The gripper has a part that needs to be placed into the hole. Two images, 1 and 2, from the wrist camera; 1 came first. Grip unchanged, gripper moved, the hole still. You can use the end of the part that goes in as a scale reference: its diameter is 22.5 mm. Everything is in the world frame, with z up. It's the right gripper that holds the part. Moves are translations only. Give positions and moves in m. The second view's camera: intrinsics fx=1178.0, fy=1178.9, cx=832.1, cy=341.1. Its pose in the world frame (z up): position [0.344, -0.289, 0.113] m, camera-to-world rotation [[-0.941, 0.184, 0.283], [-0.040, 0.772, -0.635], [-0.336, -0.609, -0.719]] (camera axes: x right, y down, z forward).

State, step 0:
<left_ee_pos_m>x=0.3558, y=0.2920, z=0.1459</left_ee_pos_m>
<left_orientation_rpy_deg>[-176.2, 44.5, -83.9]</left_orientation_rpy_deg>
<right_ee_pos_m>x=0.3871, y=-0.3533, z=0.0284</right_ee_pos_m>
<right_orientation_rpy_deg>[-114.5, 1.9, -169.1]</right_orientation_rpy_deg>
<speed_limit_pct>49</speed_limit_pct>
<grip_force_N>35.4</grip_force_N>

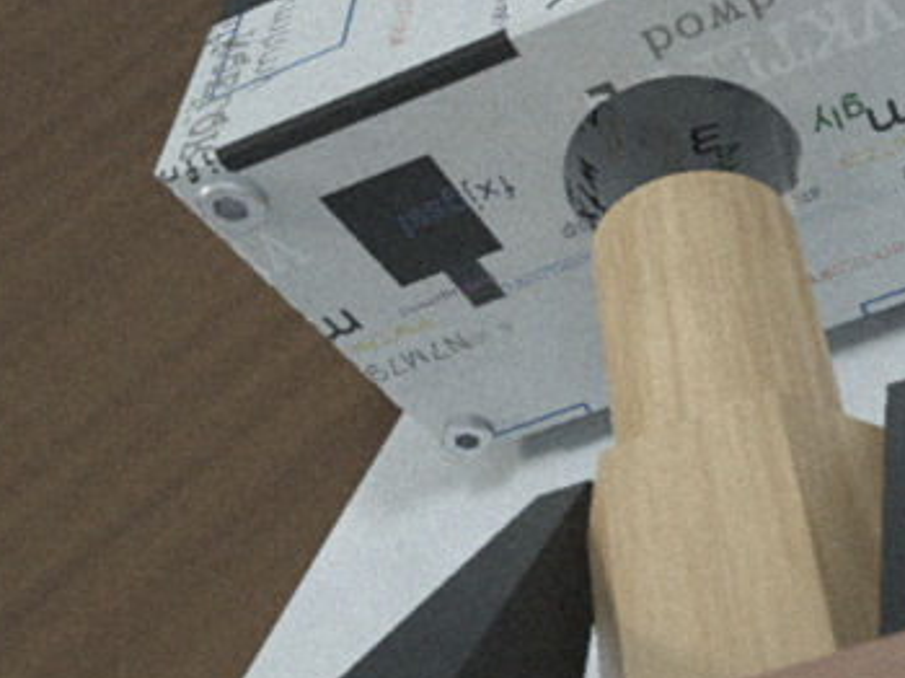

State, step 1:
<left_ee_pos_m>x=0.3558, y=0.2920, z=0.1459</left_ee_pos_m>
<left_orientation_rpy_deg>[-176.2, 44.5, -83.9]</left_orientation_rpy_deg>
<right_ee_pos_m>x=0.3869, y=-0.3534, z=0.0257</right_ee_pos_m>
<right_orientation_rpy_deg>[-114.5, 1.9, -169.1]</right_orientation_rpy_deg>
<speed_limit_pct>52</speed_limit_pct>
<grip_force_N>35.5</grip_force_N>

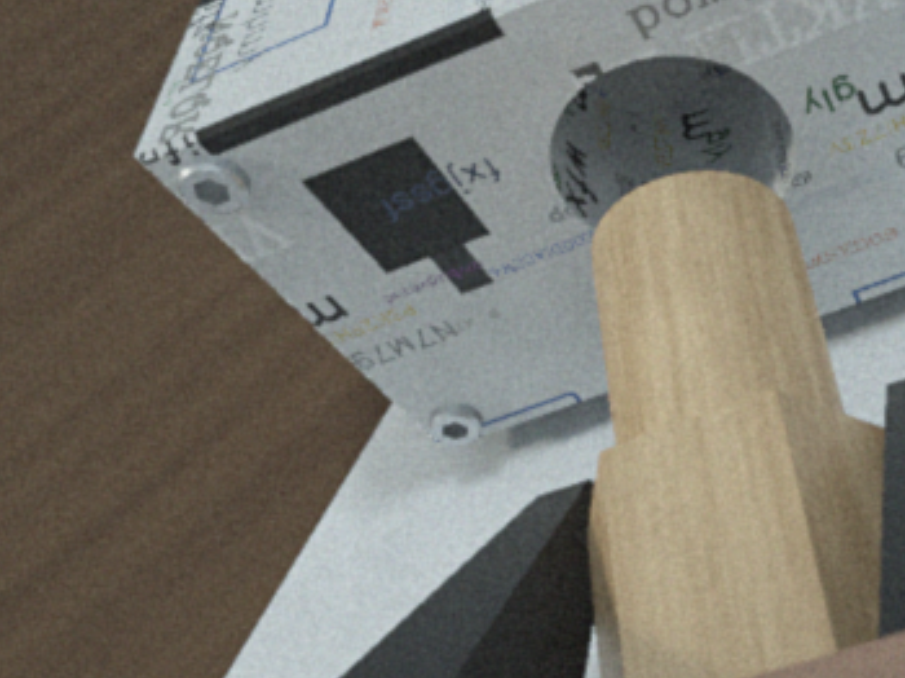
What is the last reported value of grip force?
35.5 N
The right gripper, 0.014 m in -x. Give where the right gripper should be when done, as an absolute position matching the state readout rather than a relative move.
x=0.3729, y=-0.3534, z=0.0257
